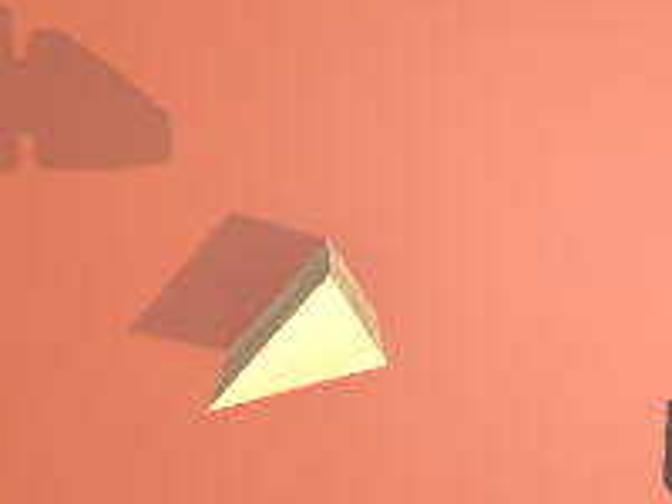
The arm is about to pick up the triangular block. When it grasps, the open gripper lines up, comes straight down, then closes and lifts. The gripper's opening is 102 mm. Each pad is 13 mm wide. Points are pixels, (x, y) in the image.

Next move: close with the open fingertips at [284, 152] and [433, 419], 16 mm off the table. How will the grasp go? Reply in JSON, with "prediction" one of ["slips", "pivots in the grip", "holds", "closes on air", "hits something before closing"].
{"prediction": "holds"}
